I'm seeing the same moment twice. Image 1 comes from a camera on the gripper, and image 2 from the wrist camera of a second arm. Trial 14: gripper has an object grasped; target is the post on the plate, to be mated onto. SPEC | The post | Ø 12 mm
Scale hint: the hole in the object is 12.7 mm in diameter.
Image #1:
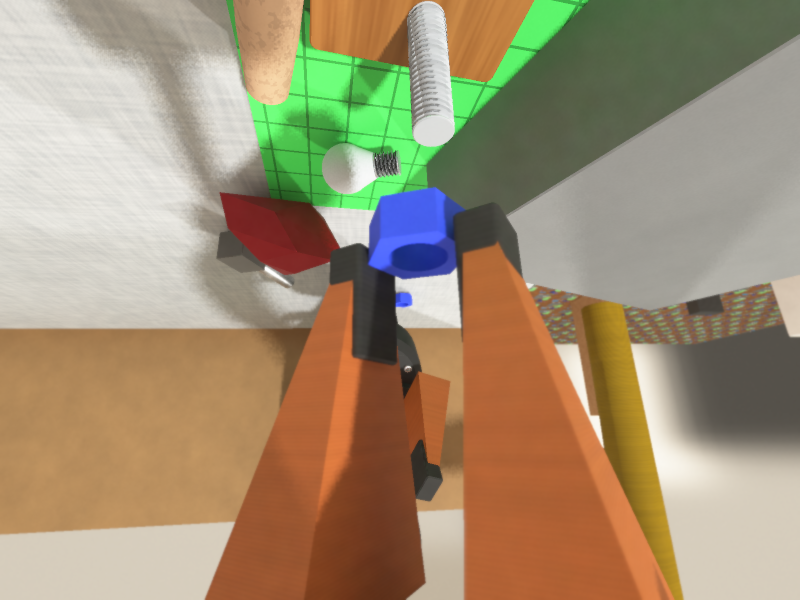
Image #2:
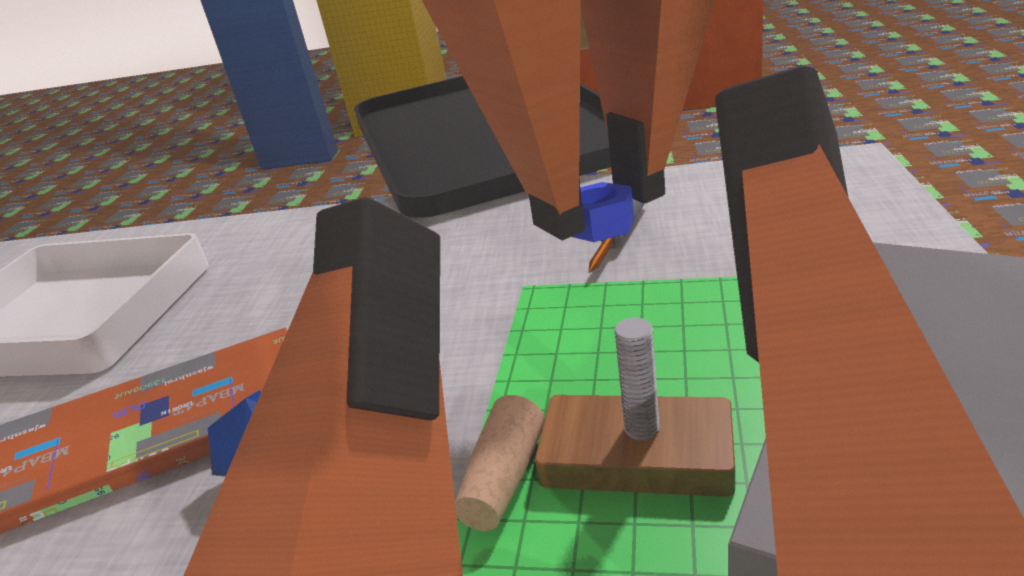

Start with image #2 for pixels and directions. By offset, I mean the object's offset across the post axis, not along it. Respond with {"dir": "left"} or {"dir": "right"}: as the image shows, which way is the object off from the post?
{"dir": "left"}

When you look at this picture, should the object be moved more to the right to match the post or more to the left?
right

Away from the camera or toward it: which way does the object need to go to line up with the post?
toward

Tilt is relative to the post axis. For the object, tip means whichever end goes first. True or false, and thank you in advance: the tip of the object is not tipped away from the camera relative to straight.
True
